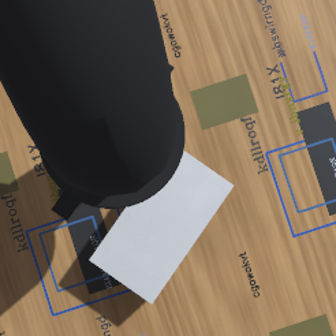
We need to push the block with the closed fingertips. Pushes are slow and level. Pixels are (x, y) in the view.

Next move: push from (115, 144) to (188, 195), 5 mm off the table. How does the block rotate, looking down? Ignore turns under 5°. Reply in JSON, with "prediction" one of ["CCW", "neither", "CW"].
{"prediction": "CW"}
